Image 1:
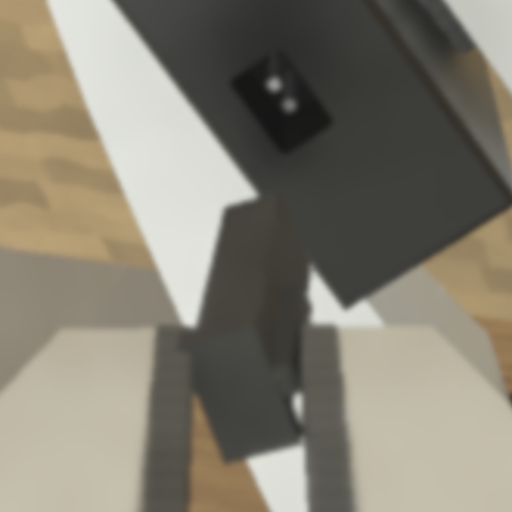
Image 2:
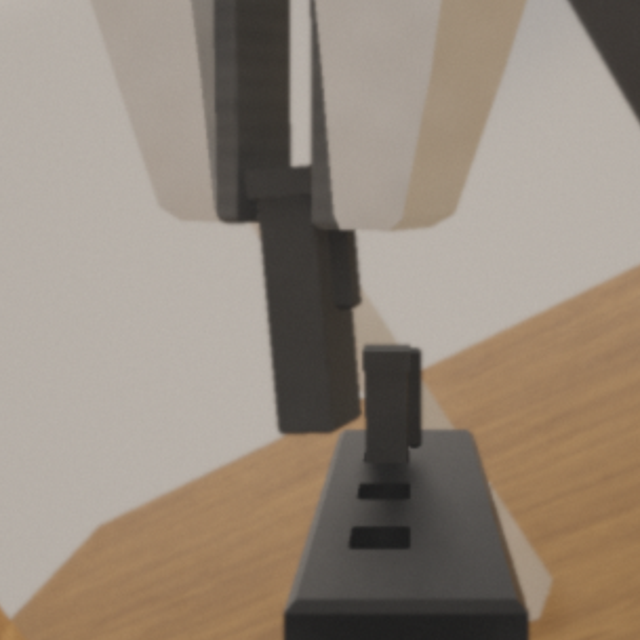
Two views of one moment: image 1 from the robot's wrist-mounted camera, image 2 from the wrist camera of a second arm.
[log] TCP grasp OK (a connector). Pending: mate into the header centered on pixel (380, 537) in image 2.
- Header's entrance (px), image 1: (281, 102)
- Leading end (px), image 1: (267, 239)
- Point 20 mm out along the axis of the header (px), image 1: (277, 221)
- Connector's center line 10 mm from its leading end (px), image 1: (253, 315)
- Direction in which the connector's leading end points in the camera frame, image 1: [0.10, -0.28, 0.95]
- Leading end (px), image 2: (321, 426)
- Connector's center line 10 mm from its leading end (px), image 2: (309, 294)
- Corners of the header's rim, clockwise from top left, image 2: (351, 526), (410, 526), (411, 549), (347, 549)
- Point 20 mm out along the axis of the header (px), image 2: (379, 286)
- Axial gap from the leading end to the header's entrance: 0.010 m
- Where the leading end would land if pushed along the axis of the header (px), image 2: (321, 553)
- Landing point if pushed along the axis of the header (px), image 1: (270, 181)
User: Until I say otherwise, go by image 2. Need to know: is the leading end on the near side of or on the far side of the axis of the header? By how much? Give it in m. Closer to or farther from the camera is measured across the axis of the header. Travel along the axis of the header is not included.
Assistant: 0.005 m to the near side
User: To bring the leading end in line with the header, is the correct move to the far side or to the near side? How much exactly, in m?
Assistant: 0.005 m to the far side
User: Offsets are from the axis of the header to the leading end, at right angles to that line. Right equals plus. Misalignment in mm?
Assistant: -5 mm
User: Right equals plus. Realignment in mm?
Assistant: 5 mm
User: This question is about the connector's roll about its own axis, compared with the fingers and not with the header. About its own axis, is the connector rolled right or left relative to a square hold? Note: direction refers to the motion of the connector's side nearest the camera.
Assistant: Right
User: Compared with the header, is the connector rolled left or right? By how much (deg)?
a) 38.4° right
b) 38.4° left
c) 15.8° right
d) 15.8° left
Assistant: d
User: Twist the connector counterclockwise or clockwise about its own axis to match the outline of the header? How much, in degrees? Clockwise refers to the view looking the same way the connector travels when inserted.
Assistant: 15.8° counterclockwise
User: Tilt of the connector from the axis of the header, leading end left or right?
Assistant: Right
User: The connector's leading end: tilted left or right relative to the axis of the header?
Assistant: Right
